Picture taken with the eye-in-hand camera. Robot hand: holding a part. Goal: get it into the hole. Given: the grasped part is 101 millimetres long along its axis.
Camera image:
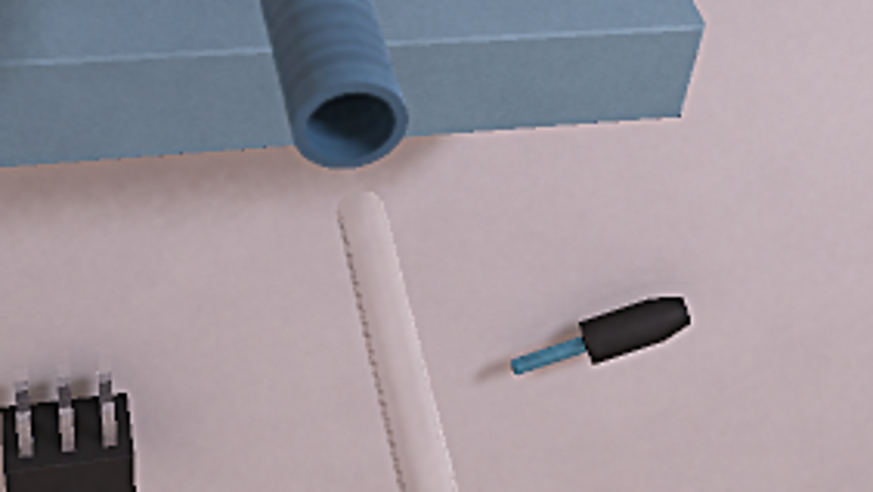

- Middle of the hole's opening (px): (350, 126)
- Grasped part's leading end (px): (359, 208)
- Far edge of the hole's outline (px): (359, 157)
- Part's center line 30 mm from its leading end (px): (416, 441)
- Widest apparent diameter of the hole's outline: 92 px
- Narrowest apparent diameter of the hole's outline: 66 px
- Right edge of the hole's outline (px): (395, 115)
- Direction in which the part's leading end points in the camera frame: [-0.29, -0.68, 0.67]
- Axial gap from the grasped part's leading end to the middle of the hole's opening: 0.68 cm
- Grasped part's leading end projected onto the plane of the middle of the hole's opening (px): (347, 162)
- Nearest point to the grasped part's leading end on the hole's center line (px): (363, 172)
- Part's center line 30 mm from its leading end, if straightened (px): (424, 444)

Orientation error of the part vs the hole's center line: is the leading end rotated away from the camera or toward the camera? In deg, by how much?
Away, 1°

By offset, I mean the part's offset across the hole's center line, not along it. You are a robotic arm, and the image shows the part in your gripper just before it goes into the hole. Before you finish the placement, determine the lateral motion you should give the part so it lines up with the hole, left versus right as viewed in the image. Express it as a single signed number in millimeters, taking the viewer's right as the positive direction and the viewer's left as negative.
+1.3 mm

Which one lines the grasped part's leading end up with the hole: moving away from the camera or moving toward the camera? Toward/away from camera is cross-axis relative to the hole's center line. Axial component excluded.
Toward
